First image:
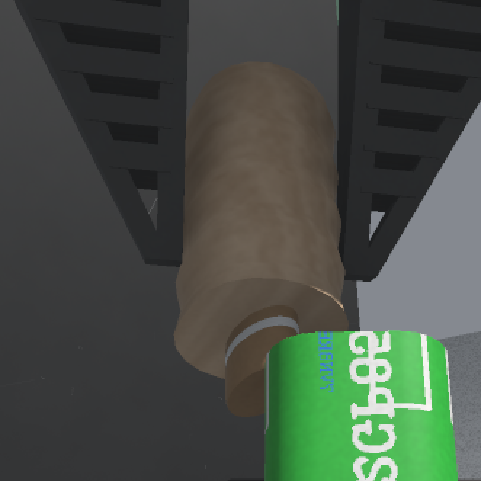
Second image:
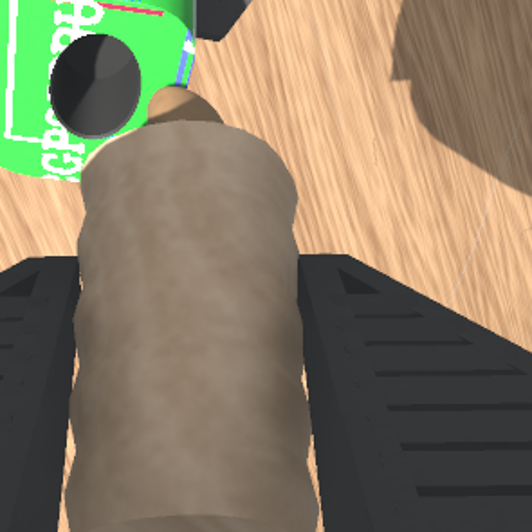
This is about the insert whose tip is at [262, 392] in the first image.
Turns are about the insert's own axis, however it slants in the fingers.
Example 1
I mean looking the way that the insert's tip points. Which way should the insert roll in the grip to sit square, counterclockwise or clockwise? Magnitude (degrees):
clockwise, 22°
